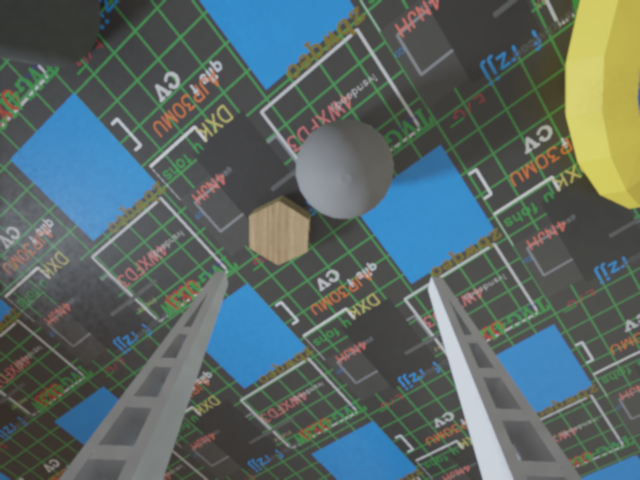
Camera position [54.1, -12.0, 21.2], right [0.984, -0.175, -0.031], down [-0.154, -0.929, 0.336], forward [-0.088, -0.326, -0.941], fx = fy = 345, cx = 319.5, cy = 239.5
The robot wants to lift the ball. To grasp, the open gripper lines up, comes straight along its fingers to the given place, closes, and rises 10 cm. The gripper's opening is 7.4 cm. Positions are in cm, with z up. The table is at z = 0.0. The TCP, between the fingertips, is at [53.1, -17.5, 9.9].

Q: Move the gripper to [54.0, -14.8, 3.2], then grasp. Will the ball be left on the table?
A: No

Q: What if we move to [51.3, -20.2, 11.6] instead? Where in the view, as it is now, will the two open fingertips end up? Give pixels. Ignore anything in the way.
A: [183, 376] and [397, 383]

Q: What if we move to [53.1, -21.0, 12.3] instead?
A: [233, 404] and [457, 411]

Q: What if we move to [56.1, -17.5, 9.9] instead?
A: [308, 265] and [517, 270]

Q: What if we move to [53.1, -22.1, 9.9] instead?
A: [256, 376] and [437, 382]

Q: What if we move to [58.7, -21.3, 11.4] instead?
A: [399, 371] and [616, 378]

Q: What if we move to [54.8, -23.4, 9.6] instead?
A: [303, 391] and [478, 397]

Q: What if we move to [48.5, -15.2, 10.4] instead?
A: [76, 244] and [290, 249]

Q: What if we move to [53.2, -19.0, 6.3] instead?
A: [257, 271] and [413, 275]
